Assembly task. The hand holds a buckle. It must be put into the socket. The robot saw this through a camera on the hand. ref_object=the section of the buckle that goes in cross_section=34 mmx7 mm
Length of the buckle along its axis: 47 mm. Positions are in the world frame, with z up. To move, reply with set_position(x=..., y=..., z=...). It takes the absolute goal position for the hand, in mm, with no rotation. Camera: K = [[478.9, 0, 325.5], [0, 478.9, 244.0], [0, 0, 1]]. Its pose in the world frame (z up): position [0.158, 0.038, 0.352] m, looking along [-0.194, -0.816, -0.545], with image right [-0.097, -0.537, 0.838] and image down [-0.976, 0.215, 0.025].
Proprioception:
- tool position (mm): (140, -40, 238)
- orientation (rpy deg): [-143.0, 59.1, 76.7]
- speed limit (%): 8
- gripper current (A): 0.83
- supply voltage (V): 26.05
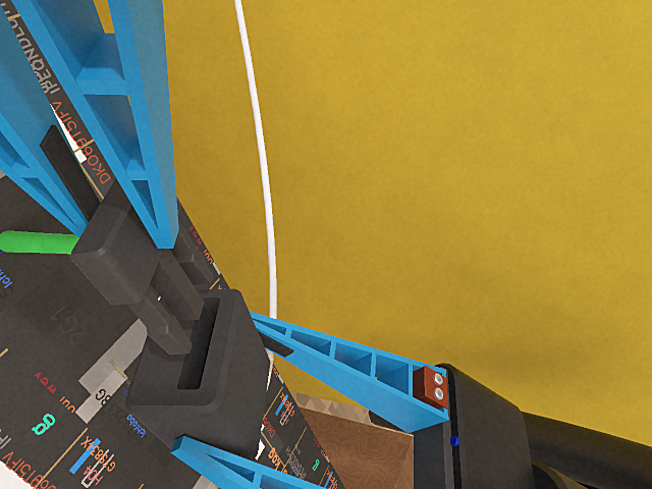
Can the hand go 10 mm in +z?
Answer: set_position(x=140, y=-40, z=248)
